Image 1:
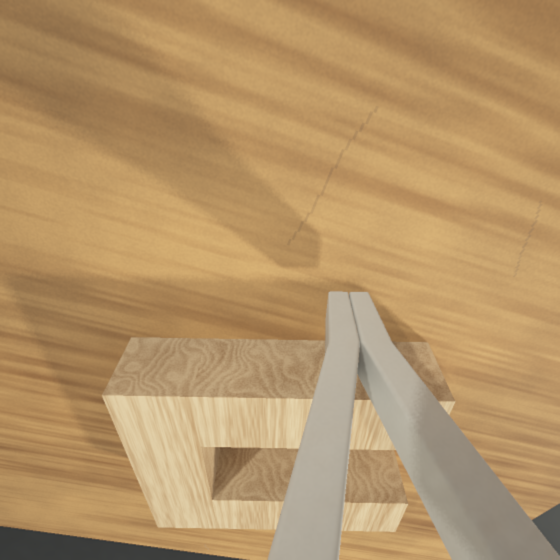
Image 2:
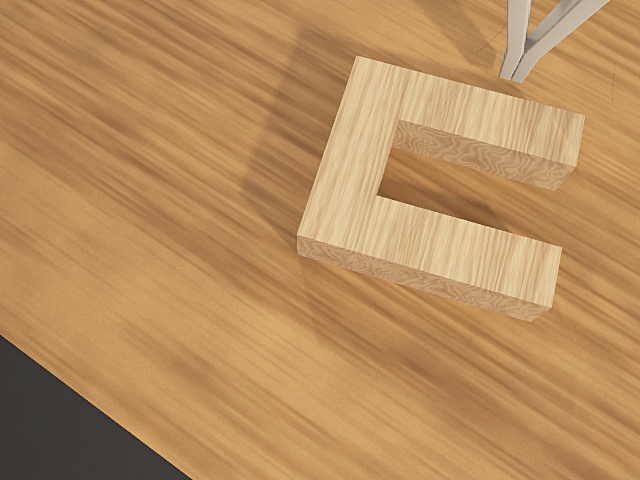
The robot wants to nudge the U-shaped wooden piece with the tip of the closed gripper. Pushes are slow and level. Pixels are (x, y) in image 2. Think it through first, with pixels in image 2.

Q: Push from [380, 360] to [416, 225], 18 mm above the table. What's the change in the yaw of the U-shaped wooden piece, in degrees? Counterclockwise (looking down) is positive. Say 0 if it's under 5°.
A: Center of mass: [427, 181]
The line of the push goes through the center of mass.
That leaves almost no lever to turn it.
Answer: 0
